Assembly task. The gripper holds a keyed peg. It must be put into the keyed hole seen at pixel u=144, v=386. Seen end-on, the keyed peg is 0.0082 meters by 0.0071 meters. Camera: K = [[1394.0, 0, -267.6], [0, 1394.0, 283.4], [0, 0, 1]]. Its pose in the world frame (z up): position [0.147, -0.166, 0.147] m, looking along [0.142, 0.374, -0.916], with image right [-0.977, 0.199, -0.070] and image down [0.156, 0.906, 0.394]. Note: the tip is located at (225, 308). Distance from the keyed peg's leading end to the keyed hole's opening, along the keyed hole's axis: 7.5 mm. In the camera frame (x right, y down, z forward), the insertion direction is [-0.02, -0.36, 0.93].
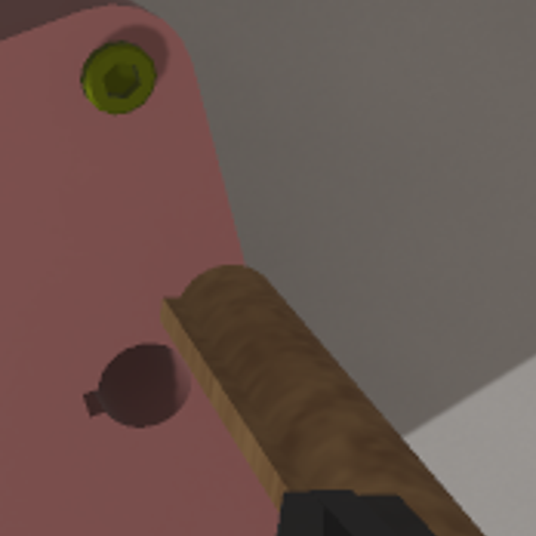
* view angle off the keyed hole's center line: 31°
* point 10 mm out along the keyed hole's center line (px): (185, 445)
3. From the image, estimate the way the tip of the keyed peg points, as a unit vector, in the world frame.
[0.04, 0.00, -1.00]
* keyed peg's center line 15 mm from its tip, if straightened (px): (308, 400)
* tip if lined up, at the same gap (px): (174, 429)
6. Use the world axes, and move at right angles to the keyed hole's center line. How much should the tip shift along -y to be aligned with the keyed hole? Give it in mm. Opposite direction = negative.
-9.0
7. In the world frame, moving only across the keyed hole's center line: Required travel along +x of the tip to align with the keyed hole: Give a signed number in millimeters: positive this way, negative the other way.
4.4
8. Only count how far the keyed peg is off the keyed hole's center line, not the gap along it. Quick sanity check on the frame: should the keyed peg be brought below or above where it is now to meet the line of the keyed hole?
Below
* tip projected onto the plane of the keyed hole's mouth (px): (191, 271)
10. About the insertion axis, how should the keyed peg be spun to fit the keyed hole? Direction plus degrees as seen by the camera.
CCW 21°
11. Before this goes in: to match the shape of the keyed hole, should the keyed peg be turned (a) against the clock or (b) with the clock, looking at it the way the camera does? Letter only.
a
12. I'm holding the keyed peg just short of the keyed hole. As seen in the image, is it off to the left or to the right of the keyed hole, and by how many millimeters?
To the right, 2.6 mm
